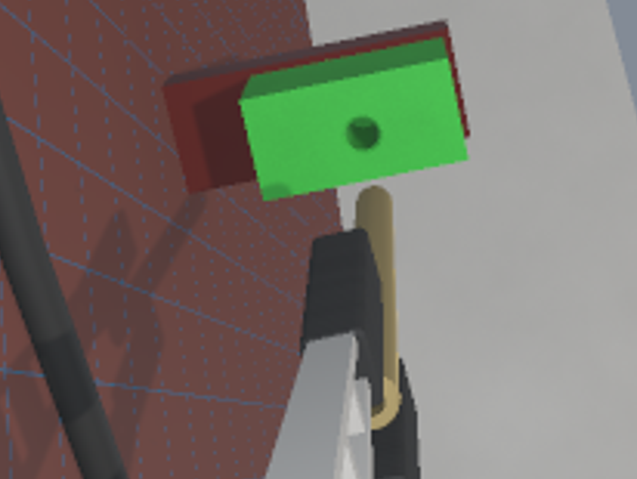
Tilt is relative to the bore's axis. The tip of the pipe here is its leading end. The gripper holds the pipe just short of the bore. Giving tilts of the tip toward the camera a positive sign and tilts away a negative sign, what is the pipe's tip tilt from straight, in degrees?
-5°
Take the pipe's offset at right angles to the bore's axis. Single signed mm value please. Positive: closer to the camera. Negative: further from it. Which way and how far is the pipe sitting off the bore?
-3.2
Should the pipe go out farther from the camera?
No
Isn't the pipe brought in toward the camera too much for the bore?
No
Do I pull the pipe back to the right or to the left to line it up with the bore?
left
